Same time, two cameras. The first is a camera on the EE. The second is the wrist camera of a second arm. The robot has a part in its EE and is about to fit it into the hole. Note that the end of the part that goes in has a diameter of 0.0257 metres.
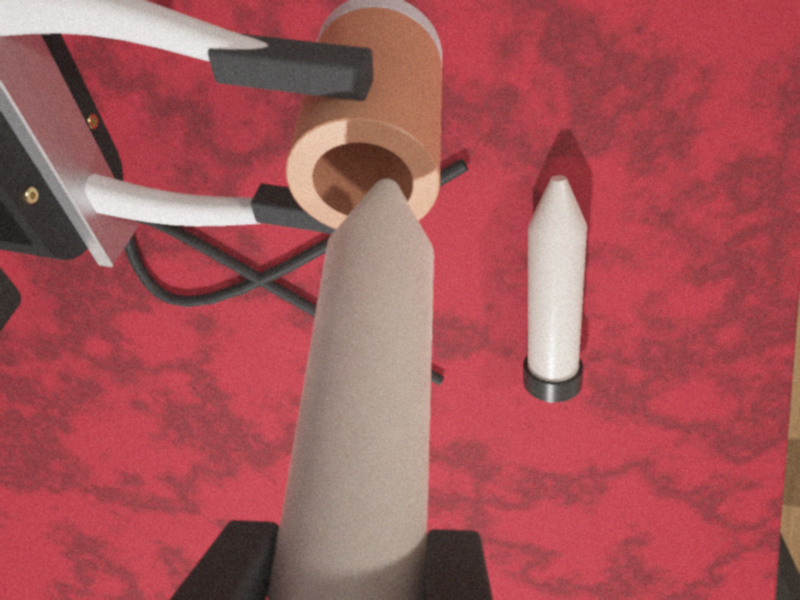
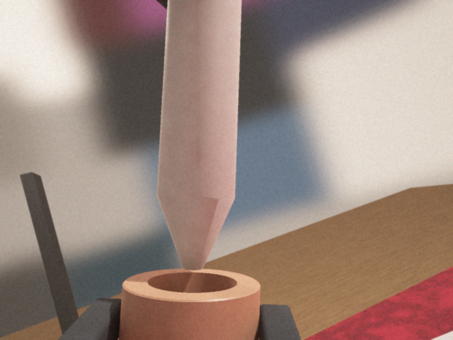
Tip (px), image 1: (386, 188)
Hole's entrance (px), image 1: (362, 183)
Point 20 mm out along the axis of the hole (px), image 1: (355, 238)
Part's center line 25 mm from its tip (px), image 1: (379, 260)
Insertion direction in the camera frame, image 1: [0.04, -0.80, 0.60]
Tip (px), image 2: (192, 268)
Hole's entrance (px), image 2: (192, 281)
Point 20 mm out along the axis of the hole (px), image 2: (195, 215)
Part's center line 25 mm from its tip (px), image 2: (196, 191)
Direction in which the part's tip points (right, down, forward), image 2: [-0.04, 0.99, -0.10]
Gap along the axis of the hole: 2.6 mm
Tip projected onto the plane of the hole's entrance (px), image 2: (192, 276)
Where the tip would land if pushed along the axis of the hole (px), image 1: (387, 181)

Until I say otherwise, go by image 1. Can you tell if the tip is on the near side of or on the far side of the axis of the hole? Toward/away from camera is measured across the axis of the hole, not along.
Near side

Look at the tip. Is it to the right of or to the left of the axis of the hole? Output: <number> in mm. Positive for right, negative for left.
6.4

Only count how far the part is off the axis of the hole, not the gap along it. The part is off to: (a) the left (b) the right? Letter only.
b
